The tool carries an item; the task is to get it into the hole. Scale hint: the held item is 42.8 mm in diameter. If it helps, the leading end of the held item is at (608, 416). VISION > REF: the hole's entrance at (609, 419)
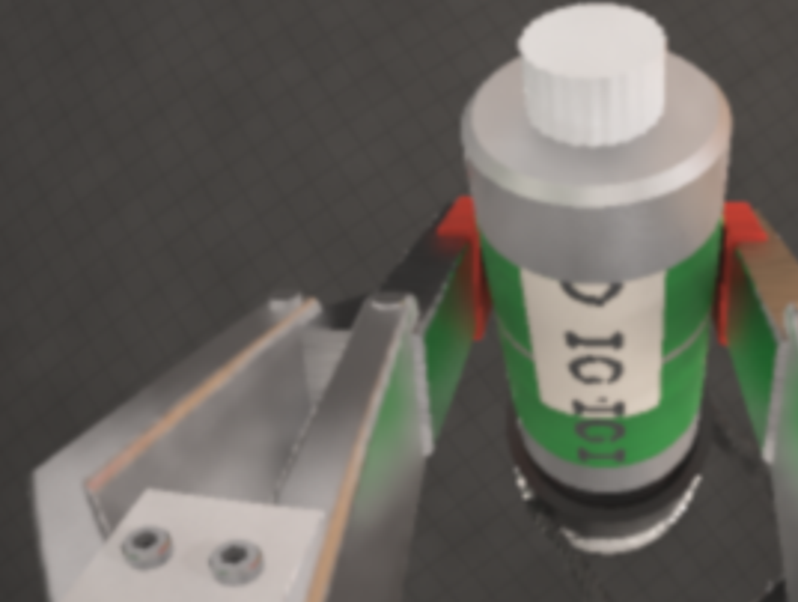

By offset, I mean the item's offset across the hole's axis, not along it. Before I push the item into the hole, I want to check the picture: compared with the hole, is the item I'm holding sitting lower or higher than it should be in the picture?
lower
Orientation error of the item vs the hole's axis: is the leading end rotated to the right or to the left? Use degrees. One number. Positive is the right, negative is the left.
2
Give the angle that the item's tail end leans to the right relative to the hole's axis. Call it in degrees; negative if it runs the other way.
-2
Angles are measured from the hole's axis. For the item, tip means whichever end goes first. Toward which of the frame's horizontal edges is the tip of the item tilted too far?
Toward the bottom edge
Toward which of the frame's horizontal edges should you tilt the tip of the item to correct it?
Toward the top edge
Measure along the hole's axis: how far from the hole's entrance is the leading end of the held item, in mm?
Hard to tell at this size: probably 16 to 39 mm. A closer look would settle it.
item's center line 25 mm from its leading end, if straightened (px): (609, 385)
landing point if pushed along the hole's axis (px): (607, 440)
